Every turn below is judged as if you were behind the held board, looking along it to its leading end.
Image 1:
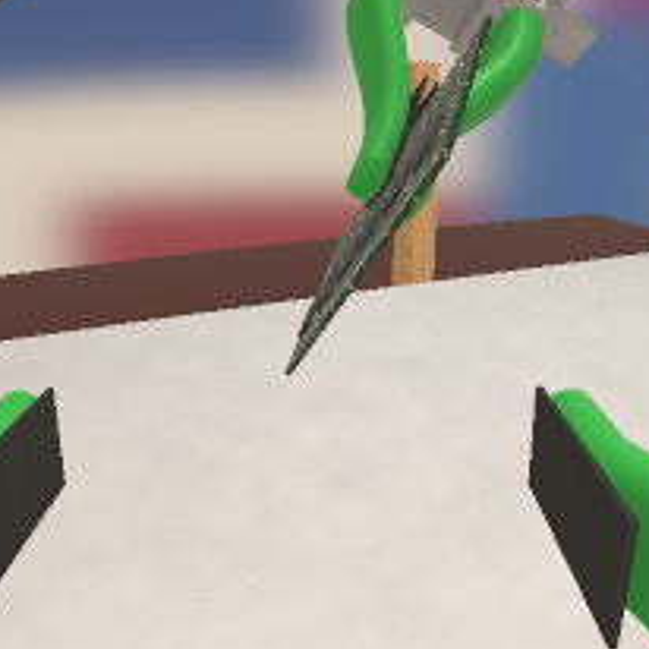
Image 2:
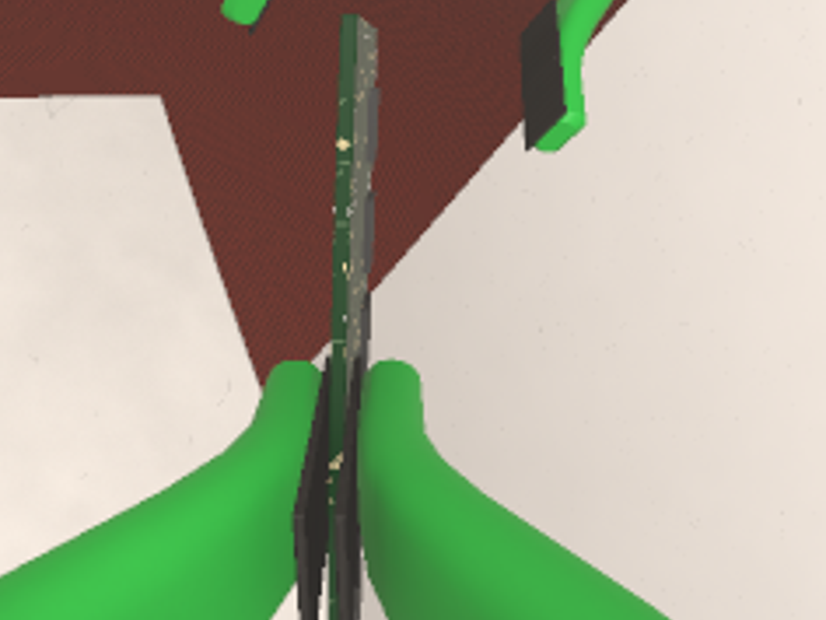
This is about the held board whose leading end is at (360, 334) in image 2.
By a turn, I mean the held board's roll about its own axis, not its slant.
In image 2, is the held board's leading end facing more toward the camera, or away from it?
Away
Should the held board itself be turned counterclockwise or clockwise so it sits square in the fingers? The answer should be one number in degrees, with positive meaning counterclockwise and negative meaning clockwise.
3
